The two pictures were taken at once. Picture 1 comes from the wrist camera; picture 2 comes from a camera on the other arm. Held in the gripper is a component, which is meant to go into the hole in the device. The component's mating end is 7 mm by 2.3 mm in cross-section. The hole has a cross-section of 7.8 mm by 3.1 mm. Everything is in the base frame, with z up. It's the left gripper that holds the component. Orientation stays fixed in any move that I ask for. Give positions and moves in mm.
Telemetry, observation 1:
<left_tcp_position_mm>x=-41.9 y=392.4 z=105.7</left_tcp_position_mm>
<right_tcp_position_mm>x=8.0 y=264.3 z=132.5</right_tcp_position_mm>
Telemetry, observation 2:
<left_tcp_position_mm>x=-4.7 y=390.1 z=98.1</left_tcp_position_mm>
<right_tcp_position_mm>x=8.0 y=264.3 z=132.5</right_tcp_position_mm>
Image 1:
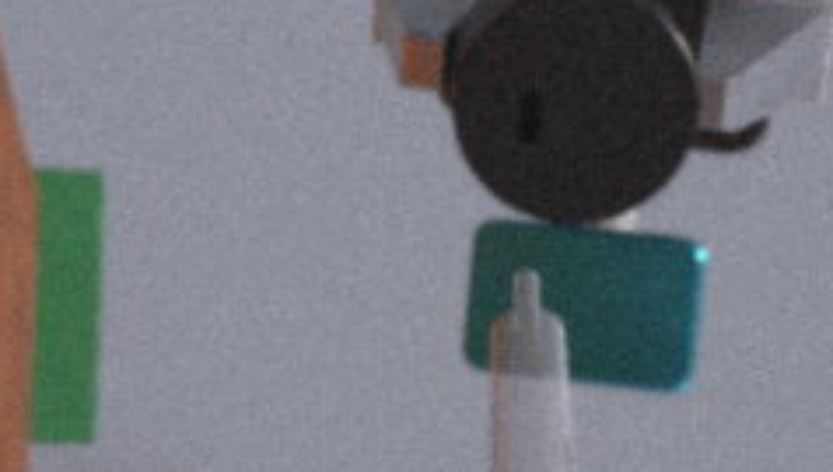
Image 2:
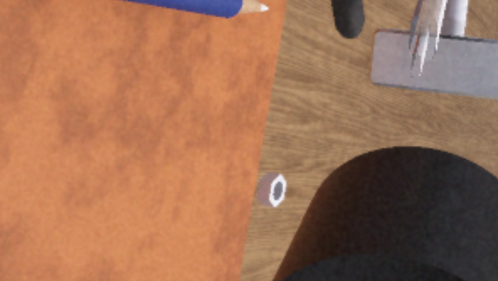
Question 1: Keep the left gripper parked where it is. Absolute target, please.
x=-4.7 y=390.1 z=98.1
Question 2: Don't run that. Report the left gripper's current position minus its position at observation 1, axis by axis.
x=37.2 y=-2.3 z=-7.6
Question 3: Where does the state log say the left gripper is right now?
x=-4.7 y=390.1 z=98.1
